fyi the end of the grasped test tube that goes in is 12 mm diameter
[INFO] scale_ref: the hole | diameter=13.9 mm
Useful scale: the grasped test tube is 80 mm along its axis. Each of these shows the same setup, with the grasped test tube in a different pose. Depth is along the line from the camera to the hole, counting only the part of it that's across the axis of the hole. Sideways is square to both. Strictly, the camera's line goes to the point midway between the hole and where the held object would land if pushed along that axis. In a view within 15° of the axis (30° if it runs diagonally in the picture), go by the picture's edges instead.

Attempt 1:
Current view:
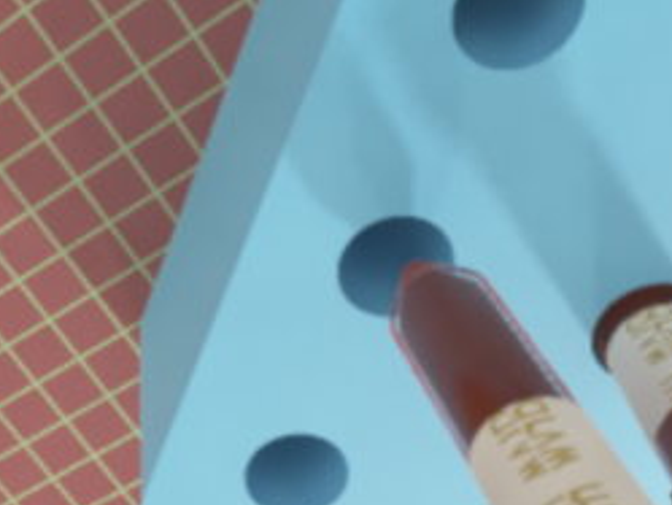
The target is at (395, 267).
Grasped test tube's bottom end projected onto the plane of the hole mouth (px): (411, 262)

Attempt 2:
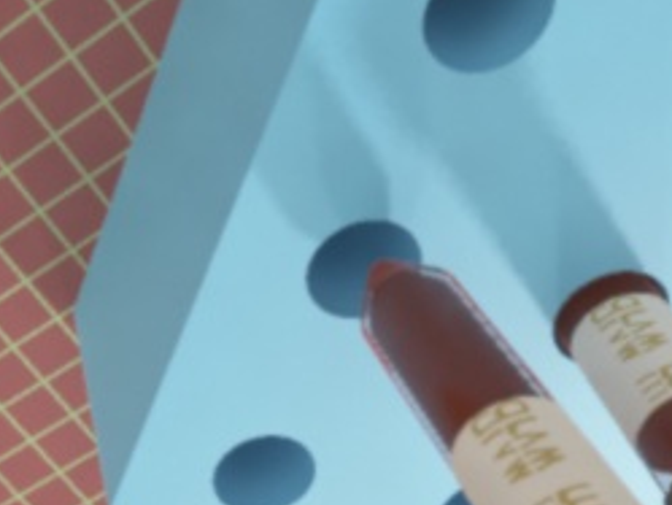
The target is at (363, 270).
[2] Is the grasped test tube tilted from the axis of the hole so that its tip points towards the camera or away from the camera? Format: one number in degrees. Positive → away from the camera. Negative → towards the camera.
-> +1
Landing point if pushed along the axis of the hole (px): (381, 269)

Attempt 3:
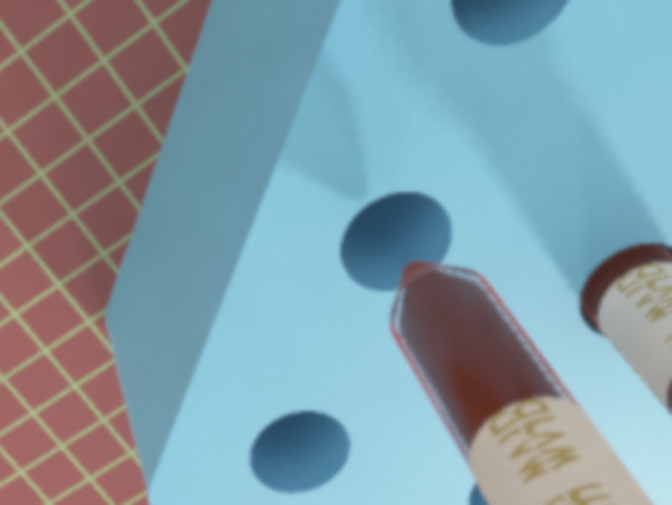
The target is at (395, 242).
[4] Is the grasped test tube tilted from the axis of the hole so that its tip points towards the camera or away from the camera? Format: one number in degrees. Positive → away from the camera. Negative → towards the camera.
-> 0
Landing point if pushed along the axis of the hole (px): (395, 242)

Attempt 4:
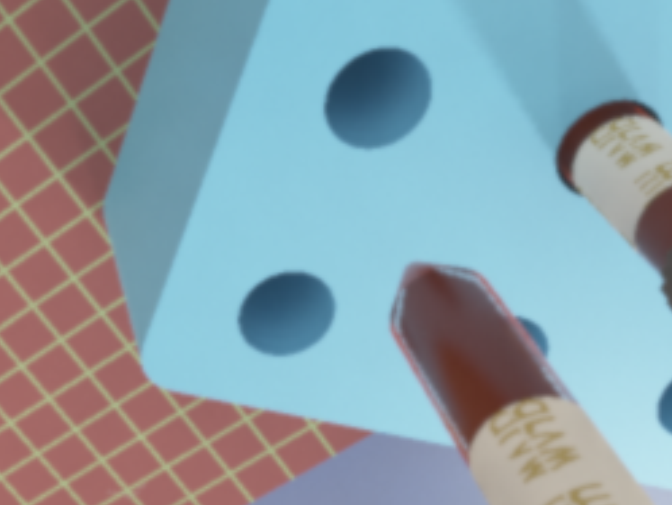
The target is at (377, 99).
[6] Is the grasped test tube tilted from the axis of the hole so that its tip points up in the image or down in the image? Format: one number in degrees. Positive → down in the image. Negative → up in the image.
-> 0
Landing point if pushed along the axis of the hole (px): (361, 187)

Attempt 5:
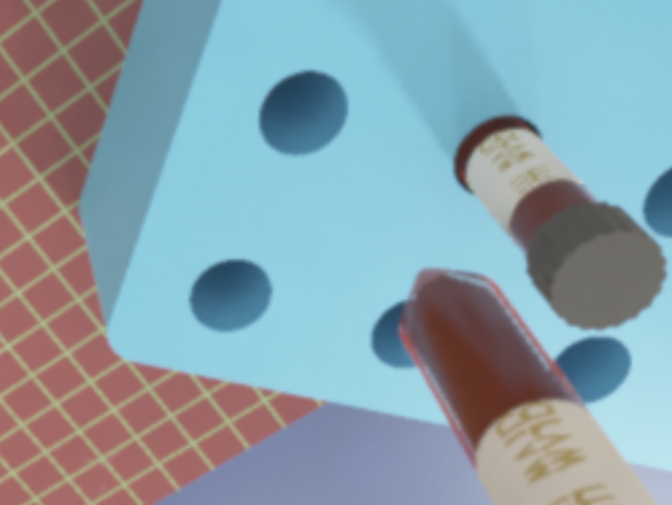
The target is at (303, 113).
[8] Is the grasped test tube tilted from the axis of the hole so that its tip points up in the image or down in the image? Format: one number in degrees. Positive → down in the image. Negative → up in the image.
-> 0
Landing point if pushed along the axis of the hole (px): (314, 105)

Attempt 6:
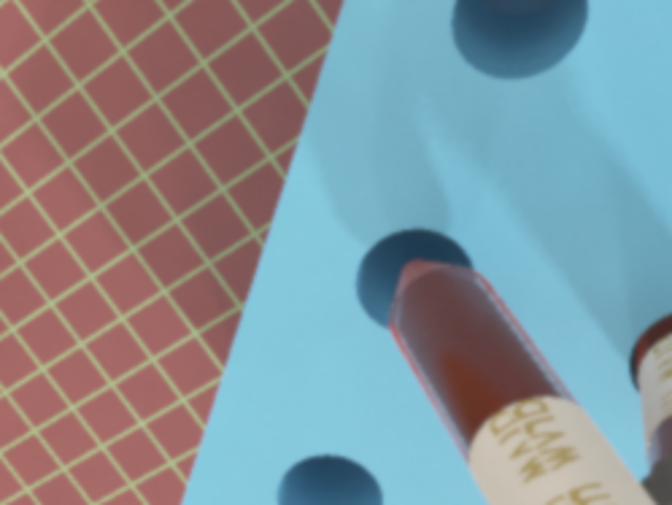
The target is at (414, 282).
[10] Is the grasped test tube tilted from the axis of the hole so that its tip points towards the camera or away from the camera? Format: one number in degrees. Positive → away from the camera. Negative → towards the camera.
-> -4
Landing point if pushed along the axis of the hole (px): (415, 269)

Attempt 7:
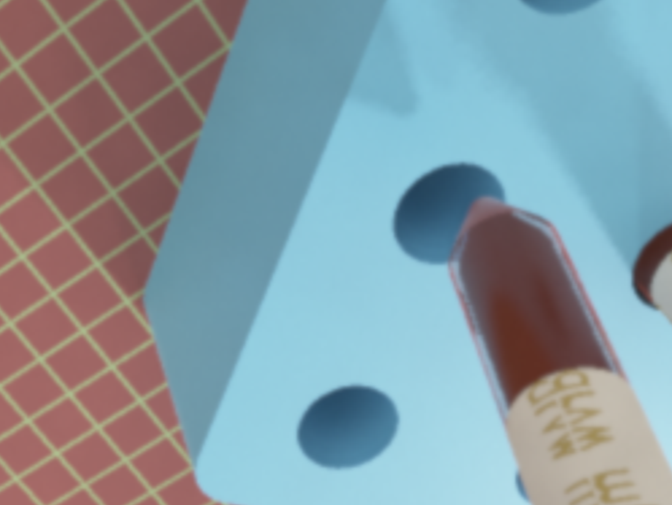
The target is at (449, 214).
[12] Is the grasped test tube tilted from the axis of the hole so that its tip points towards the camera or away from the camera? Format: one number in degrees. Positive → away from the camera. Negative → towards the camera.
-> -2
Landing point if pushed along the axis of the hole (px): (456, 173)

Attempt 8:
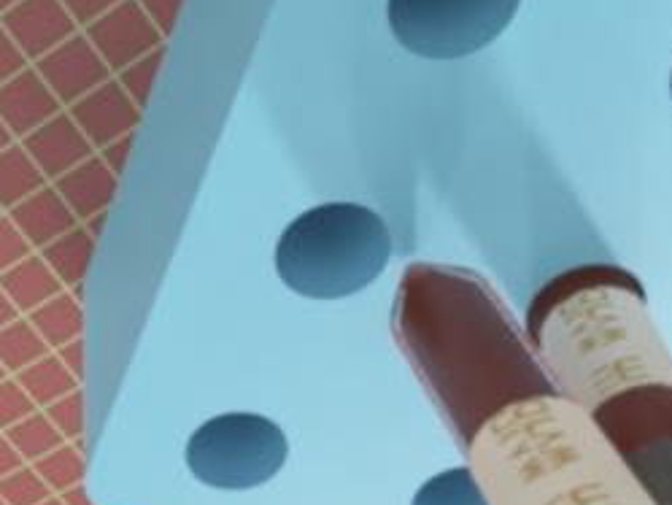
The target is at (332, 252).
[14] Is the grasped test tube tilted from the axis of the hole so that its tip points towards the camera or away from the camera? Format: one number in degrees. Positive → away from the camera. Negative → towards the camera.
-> +2
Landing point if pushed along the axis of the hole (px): (411, 262)
